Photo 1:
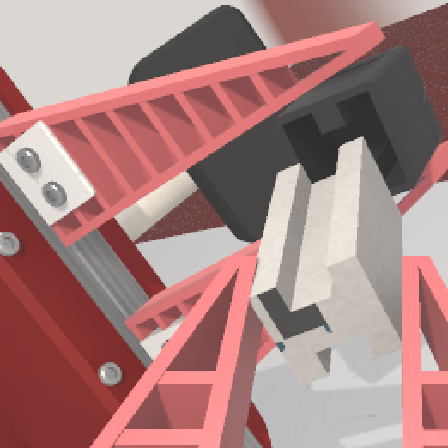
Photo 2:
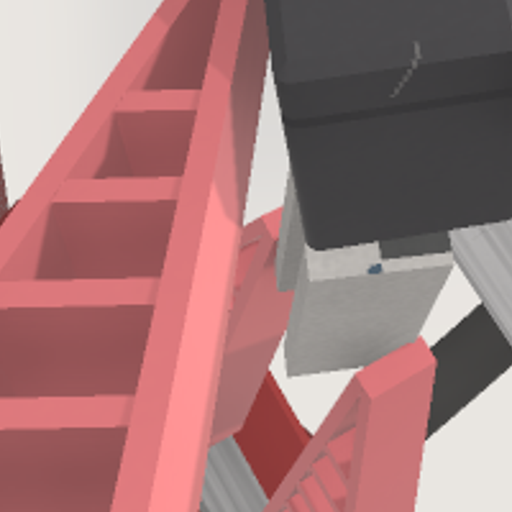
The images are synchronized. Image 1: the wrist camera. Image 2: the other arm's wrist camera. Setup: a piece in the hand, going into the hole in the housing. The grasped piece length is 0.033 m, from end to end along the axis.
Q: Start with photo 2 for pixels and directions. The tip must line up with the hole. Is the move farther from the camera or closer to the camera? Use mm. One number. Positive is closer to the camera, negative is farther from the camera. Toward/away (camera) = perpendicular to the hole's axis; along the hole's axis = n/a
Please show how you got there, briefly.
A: Tip at [372, 203], hole at [399, 145]
Gap along the axis ≈ 11.2 mm
Pushed straight in, it lands at [365, 135]
Its miss has a component of 12.9 px farther from the camera
Scale that way ≈ 9.95 px/mm
Offset = 12.9 / 9.95 = 1.3 mm
=> +1.3
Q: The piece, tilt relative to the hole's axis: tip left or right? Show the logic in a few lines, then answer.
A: Tip at [372, 203]
30 mm back along its center line: [341, 302]
If it were straight, that would be at [388, 346]
The difference has a component of 43.2 px left
At about 9.23 px/mm, that's 43.2 / 9.23 = 4.7 mm
Its back end leans asin(4.7 / 30) = 9° that way, so its tip points right
=> Right
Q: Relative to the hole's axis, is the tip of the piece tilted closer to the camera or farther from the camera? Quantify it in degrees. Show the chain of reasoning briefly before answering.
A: Tip at [372, 203]
30 mm back along its center line: [341, 302]
If it were straight, that would be at [388, 346]
The difference has a component of 45.0 px farther from the camera
At about 8.47 px/mm, that's 45.0 / 8.47 = 5.3 mm
Its back end leans asin(5.3 / 30) = 10° that way, so its tip points closer to the camera
=> 10° closer
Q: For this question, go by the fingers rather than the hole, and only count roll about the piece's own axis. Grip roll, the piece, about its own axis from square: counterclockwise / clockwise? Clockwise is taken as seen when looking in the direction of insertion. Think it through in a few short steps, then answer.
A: Across its tip, its midline runs from [300, 211] to [442, 196]
Square in the fingers, that would run from [310, 238] to [432, 170]
So it's rolled about 24° counterclockwise
=> Counterclockwise
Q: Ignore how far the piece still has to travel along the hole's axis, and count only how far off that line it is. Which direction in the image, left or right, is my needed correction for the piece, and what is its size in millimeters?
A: Right, 2.8 mm
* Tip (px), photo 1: [340, 193]
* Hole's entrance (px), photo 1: [344, 153]
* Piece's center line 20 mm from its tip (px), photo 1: [333, 264]
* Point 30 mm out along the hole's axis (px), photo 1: [279, 234]
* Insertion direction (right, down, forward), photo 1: [0.24, -0.48, 0.84]
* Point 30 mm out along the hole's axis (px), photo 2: [411, 307]
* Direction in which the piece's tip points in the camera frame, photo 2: [0.18, -0.49, -0.85]
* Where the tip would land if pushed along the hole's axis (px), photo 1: [360, 166]
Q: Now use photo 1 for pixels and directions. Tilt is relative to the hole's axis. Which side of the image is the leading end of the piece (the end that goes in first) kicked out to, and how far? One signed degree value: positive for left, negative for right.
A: 13°
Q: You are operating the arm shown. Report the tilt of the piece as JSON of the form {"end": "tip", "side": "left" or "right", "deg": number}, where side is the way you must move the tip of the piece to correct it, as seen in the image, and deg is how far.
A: {"end": "tip", "side": "right", "deg": 13}
